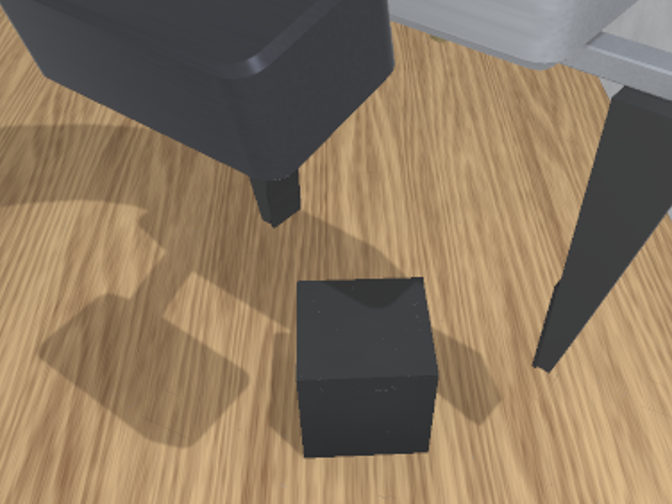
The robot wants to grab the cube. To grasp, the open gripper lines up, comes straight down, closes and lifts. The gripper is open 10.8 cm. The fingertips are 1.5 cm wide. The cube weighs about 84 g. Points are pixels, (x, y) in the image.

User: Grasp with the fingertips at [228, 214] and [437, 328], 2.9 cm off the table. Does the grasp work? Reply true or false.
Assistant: false
